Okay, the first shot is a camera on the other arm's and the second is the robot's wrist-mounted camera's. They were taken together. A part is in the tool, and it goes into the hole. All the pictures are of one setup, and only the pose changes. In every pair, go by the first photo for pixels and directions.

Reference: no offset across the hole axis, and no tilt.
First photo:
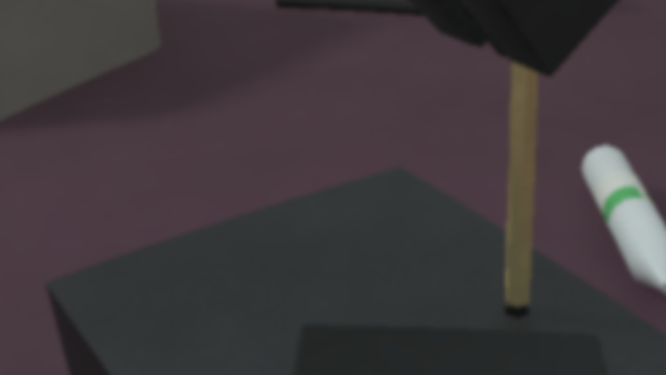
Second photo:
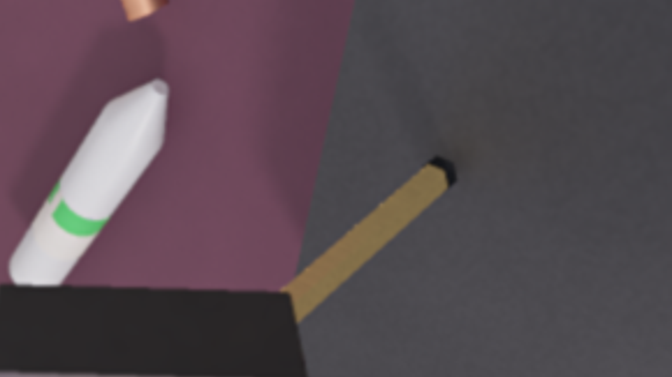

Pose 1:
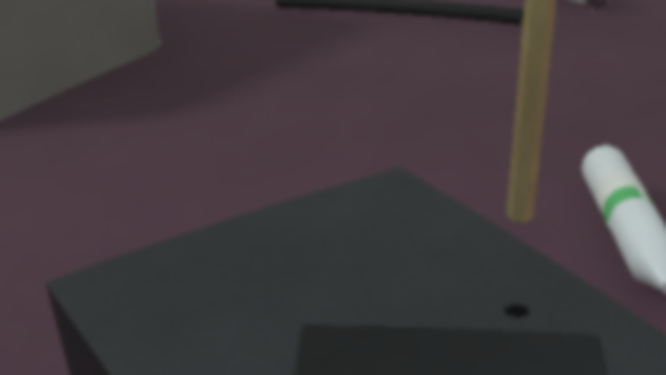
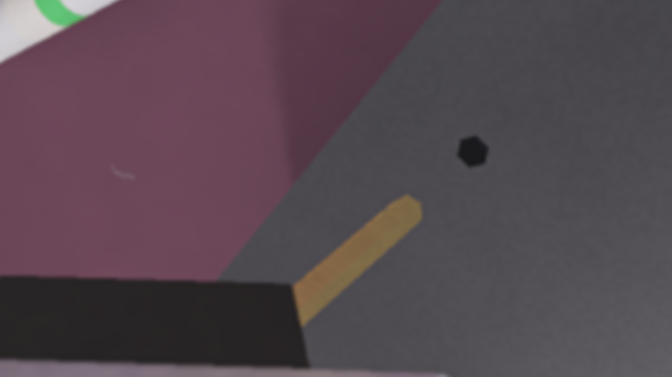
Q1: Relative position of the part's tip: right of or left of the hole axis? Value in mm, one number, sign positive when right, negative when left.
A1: -0.1
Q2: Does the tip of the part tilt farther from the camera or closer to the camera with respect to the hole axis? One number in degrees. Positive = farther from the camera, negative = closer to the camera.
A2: 4
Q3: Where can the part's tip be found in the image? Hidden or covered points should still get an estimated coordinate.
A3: [519, 217]

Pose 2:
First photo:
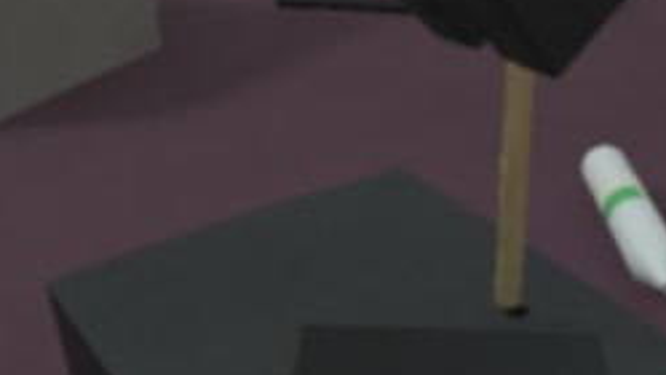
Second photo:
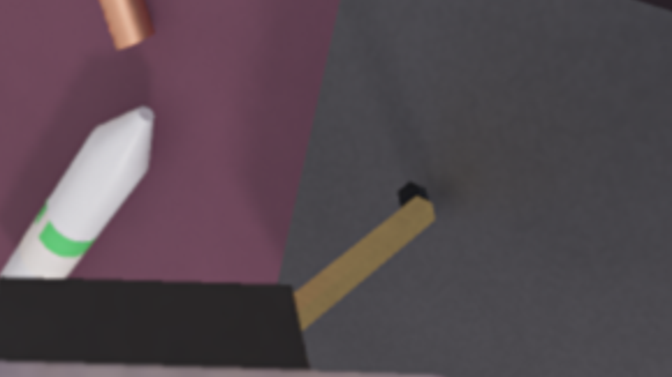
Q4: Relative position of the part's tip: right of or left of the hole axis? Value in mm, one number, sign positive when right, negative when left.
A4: -1.3
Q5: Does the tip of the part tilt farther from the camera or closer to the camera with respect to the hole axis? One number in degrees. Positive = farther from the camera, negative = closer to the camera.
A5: 2
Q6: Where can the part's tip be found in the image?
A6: [507, 302]

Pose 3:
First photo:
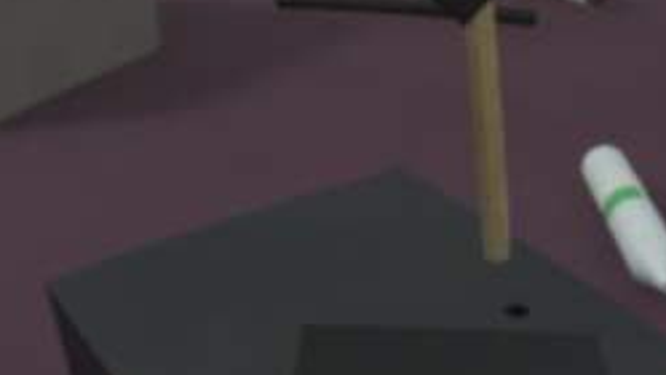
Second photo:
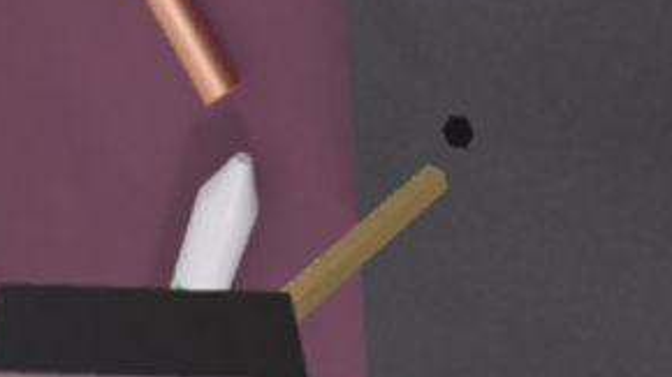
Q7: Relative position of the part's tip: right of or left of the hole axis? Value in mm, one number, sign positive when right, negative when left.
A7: -2.8
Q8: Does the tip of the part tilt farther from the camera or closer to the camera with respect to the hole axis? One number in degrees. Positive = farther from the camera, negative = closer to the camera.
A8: 3
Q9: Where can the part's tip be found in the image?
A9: [497, 256]

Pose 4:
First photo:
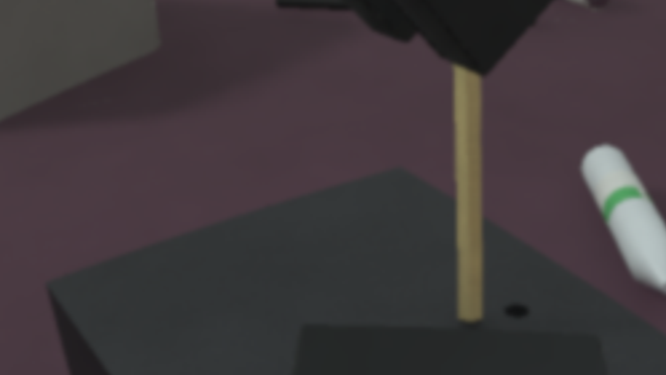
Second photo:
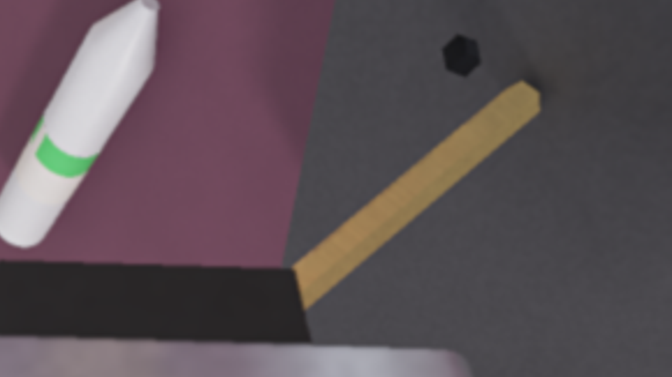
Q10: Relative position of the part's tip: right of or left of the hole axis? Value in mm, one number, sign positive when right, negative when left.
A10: -6.2
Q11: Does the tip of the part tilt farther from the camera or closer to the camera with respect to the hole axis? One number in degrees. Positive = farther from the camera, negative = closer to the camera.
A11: -16
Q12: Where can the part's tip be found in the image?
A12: [471, 318]
